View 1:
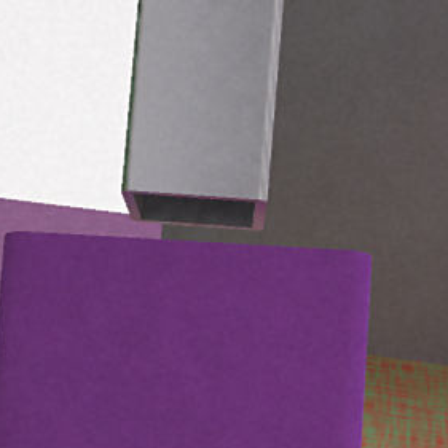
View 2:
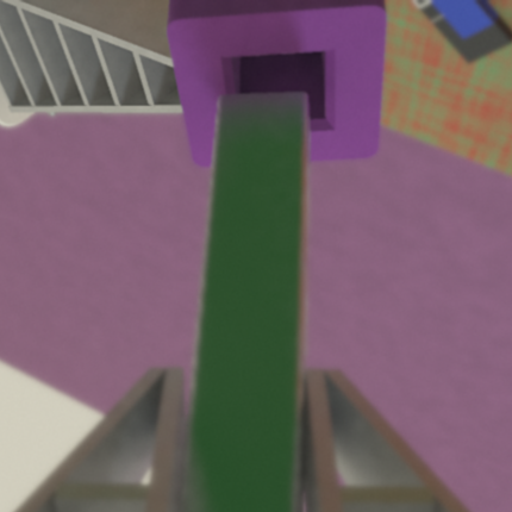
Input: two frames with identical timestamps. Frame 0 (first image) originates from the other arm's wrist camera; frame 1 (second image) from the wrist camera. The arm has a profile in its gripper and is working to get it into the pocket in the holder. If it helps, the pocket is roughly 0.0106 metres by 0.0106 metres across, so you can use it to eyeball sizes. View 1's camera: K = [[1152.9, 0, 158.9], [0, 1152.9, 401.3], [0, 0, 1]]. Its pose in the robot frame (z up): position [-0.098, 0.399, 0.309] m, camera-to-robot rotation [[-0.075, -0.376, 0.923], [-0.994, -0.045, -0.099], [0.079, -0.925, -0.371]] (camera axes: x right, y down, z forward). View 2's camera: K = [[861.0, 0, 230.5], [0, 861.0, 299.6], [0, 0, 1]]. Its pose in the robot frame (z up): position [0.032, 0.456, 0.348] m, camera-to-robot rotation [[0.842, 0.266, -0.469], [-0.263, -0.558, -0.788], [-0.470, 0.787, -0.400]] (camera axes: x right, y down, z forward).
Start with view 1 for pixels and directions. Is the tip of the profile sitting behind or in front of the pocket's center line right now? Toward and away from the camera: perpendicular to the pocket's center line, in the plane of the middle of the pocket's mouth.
in front
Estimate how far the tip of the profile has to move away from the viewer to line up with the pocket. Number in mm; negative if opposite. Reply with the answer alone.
1.8
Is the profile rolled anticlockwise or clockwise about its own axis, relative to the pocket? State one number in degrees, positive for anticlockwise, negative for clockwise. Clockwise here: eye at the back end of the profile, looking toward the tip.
0
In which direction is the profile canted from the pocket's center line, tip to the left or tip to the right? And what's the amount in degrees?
left, 1°
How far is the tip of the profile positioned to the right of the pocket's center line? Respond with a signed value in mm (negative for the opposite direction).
-0.1
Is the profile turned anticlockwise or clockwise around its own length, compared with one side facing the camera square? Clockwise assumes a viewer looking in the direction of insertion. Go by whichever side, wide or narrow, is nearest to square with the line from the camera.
clockwise
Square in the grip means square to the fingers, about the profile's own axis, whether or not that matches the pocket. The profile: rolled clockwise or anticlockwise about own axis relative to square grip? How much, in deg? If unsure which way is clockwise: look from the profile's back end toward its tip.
anticlockwise, 6°
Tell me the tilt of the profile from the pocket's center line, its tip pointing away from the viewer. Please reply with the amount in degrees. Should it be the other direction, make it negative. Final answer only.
3
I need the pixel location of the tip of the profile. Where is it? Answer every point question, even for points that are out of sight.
(195, 211)
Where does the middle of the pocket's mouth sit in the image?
(191, 280)
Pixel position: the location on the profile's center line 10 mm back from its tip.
(206, 75)
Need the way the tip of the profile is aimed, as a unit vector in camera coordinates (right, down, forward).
[-0.09, 0.99, -0.05]
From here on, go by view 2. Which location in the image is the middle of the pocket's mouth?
(280, 95)
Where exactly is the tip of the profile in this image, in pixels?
(265, 125)
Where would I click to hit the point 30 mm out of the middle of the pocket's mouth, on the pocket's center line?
(285, 313)
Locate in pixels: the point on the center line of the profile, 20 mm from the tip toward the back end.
(257, 270)
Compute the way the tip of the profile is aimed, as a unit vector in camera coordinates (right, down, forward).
[0.06, -0.85, 0.52]
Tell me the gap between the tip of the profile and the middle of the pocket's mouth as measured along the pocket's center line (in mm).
4.7 mm
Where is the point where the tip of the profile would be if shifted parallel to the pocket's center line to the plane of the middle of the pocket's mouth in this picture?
(265, 96)
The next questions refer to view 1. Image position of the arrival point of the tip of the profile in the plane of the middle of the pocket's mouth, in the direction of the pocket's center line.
(190, 275)
